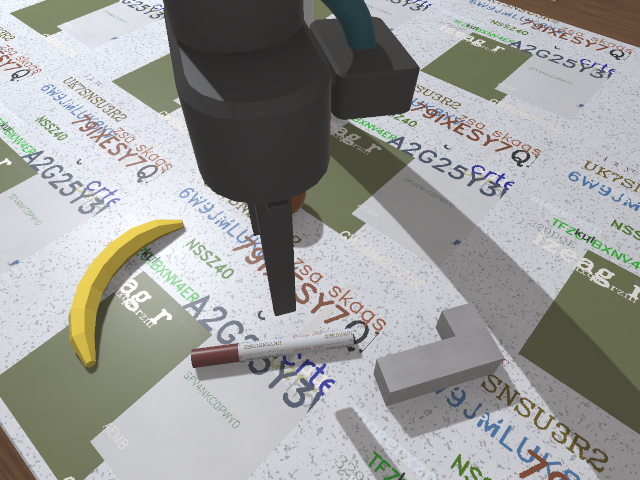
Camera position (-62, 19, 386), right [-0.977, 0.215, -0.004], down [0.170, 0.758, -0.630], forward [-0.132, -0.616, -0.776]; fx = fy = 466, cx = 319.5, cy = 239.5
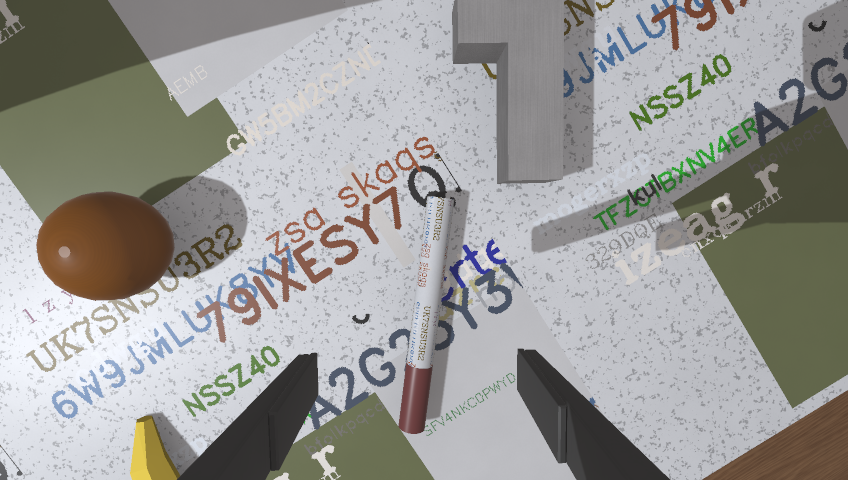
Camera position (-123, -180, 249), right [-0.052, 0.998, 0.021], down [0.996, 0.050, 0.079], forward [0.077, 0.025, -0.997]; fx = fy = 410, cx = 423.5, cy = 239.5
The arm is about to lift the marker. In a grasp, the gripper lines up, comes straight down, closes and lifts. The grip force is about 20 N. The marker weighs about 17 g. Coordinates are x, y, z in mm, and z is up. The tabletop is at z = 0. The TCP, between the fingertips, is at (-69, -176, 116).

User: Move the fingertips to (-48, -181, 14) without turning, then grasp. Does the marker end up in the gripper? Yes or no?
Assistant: No
